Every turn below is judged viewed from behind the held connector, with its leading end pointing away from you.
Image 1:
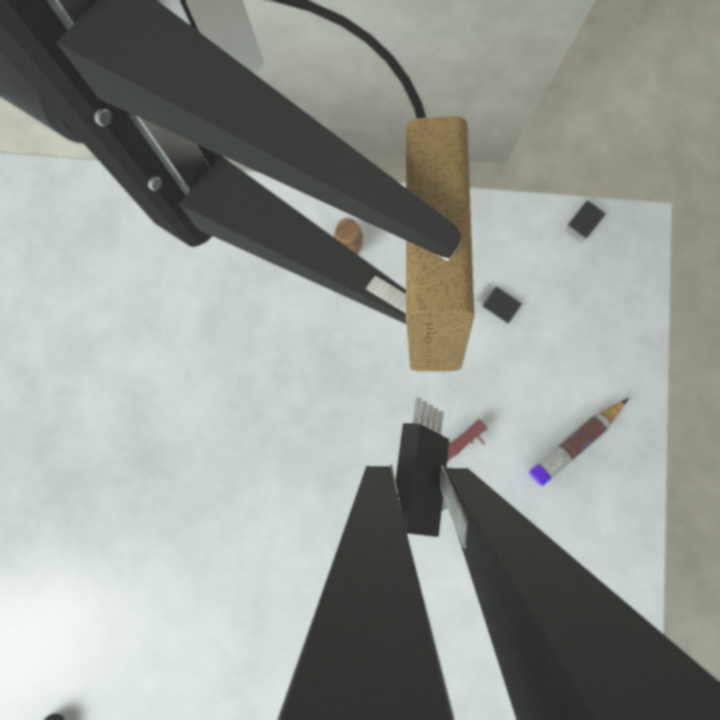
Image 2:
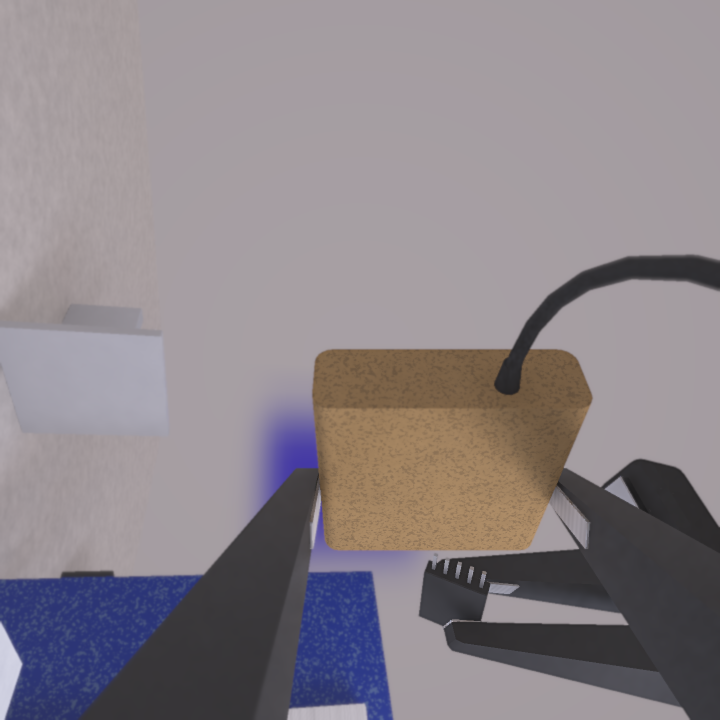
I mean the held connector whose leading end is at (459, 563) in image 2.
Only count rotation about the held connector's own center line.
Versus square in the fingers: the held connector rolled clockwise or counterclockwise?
Counterclockwise
